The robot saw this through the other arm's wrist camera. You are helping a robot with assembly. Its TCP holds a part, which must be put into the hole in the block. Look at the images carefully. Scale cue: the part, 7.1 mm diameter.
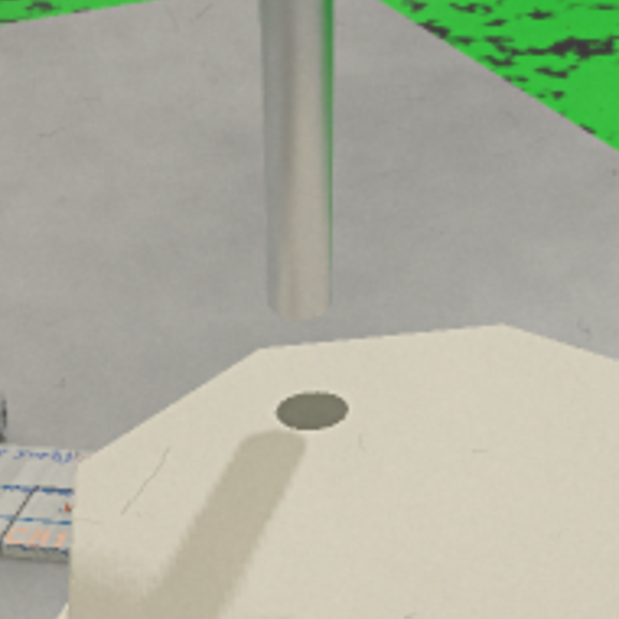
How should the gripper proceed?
Swing the part's back end 2 degrees left and 12 degrees away from the camera, pivoting on its tip. Shift the part 0.7 mm right. Then slide it straight in.
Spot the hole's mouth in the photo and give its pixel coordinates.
[312, 410]
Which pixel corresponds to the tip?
[299, 298]
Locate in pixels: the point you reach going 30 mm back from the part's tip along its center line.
[297, 61]
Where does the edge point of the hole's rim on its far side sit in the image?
[311, 391]
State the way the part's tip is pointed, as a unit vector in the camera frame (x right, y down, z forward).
[-0.04, 0.82, 0.58]
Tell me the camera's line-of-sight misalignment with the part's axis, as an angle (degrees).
50 degrees
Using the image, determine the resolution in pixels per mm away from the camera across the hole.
4.8
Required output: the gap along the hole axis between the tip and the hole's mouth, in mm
14.0 mm
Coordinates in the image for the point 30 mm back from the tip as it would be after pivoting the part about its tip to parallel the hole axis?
[284, 33]
